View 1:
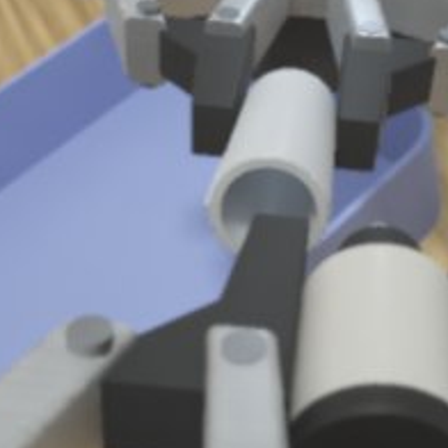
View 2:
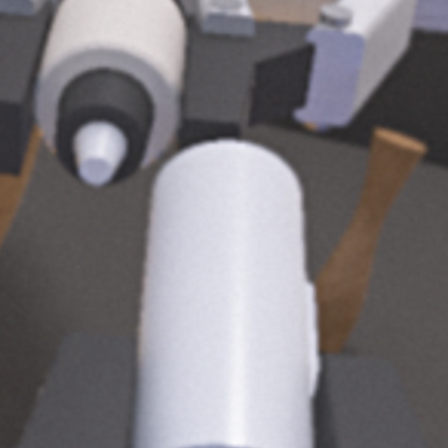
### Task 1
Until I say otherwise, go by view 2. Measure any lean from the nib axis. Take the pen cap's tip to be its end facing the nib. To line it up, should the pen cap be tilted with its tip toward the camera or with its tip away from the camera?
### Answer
Tilt it 8.3° with its tip away from the camera.
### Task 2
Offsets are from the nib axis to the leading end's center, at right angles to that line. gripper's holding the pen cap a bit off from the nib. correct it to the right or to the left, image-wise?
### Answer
to the left
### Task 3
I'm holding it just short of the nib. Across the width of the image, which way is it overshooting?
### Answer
To the right.
